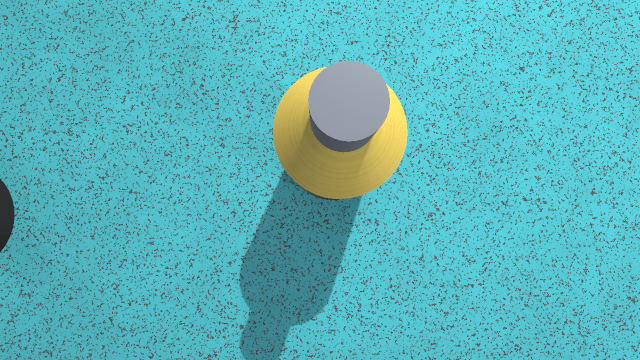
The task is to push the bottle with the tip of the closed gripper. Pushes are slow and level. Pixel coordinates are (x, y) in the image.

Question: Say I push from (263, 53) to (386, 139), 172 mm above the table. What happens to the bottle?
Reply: It starts to tip over.
